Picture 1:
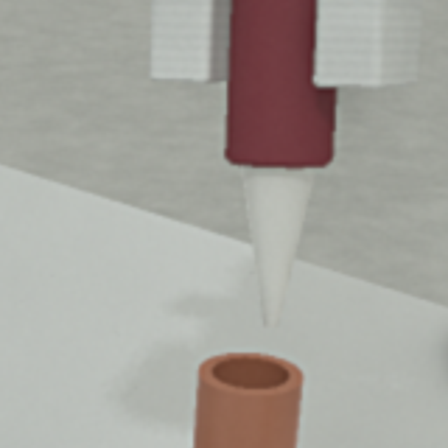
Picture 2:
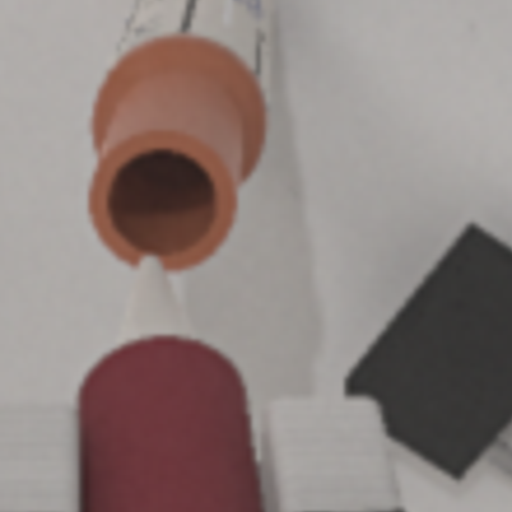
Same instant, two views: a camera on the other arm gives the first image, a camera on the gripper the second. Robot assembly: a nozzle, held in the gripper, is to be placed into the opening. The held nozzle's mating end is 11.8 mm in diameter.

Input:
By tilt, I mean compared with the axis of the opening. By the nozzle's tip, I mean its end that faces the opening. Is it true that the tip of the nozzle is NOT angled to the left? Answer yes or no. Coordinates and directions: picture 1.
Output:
yes

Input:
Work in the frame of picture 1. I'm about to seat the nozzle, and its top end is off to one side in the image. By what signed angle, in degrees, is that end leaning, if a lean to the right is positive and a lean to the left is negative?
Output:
-2°

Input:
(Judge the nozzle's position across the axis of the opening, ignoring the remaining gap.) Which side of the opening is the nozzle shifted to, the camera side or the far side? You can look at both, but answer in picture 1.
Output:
The far side, 4 mm.

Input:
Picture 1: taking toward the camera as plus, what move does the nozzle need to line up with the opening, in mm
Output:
+4 mm

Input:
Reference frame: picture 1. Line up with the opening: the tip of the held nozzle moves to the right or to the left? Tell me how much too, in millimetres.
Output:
3 mm left

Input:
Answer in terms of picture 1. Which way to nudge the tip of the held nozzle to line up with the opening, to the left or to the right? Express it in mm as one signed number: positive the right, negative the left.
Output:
-3

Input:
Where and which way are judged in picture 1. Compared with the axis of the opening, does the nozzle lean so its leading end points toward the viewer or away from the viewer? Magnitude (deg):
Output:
14° toward

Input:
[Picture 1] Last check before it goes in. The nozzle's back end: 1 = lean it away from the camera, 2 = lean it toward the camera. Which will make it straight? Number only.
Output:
2
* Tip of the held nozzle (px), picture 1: (270, 326)
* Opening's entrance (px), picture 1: (250, 373)
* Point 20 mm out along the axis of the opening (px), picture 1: (260, 255)
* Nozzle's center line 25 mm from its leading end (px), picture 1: (278, 168)
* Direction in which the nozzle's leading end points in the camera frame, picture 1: [-0.02, 0.98, 0.22]
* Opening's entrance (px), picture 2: (162, 203)
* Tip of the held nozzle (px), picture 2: (150, 264)
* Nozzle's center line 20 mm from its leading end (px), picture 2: (158, 368)
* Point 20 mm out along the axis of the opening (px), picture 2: (148, 263)
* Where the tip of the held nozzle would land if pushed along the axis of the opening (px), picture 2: (154, 244)
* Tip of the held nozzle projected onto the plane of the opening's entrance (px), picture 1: (267, 363)
